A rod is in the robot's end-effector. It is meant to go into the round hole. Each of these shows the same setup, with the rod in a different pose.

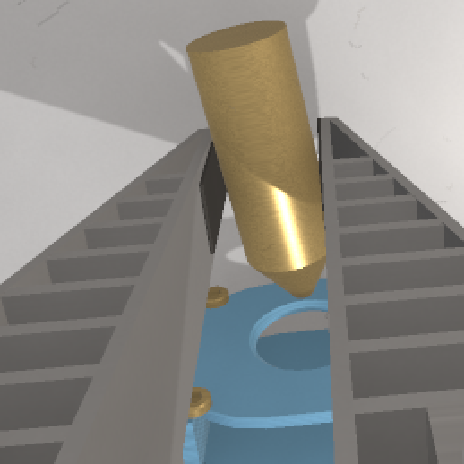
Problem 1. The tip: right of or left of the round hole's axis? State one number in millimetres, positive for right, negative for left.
0.3
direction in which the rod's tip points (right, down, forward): [0.20, 0.92, 0.35]

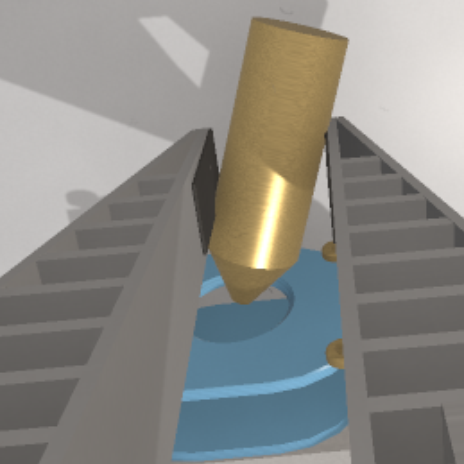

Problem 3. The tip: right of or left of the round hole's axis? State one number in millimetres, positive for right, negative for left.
1.3

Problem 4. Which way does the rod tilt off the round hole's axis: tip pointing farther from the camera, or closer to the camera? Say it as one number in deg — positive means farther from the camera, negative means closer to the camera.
-7.1
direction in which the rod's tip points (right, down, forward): [-0.22, 0.95, 0.20]

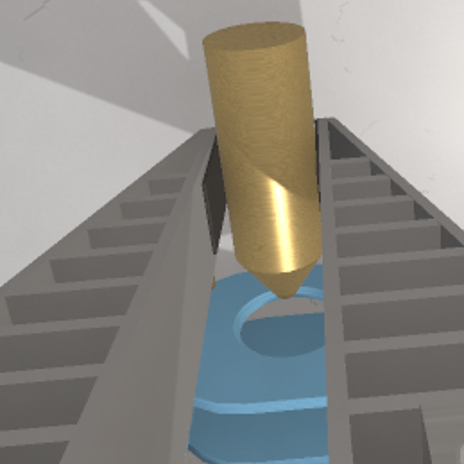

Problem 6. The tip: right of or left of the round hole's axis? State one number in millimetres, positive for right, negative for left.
0.0

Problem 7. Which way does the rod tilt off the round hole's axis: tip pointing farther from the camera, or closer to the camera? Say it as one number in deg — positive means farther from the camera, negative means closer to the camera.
0.0
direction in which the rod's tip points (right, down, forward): [0.08, 0.92, 0.38]

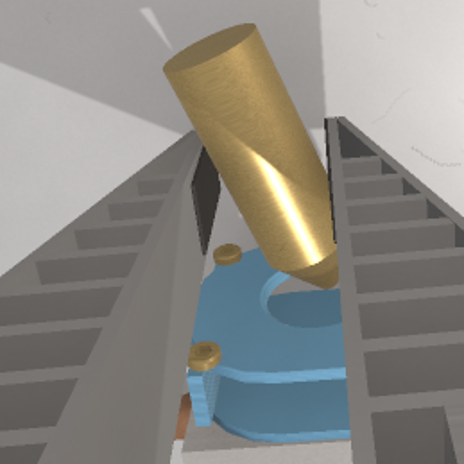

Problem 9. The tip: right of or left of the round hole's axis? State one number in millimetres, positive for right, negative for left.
3.0
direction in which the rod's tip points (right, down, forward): [0.39, 0.84, 0.37]

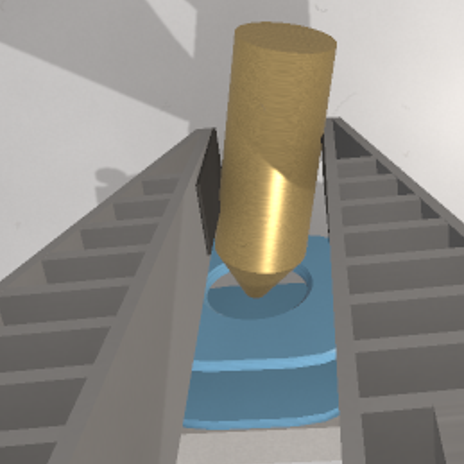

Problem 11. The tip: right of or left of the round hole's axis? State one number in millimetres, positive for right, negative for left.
-0.5

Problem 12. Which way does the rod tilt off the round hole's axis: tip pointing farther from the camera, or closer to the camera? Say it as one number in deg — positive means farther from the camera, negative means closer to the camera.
1.3
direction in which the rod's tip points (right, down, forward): [-0.14, 0.91, 0.38]

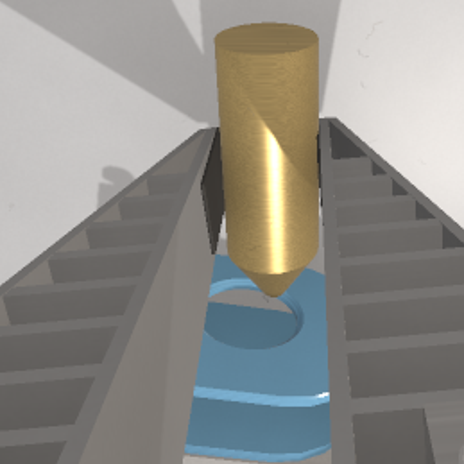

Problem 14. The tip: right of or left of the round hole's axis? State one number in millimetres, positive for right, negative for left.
4.9

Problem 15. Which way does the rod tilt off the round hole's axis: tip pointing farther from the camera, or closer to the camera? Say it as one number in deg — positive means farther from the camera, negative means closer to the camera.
2.2
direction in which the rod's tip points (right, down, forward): [-0.01, 0.91, 0.41]

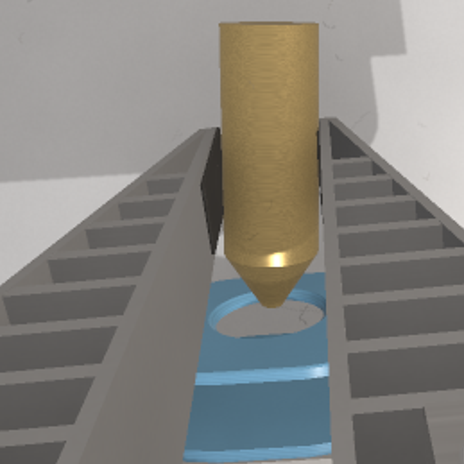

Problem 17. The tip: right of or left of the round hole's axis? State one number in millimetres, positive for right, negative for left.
0.7

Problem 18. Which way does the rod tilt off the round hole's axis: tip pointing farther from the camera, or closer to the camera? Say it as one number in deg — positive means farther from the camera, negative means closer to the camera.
1.3
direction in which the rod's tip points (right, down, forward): [-0.01, 0.99, 0.17]

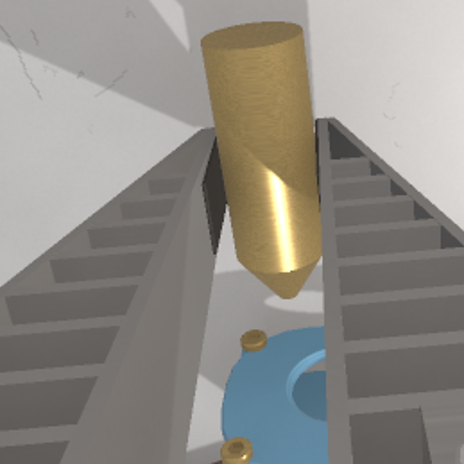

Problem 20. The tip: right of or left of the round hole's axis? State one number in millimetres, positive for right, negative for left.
-9.3

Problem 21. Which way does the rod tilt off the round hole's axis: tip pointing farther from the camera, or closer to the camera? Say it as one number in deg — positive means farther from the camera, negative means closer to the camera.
-0.8
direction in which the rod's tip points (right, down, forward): [0.09, 0.92, 0.37]
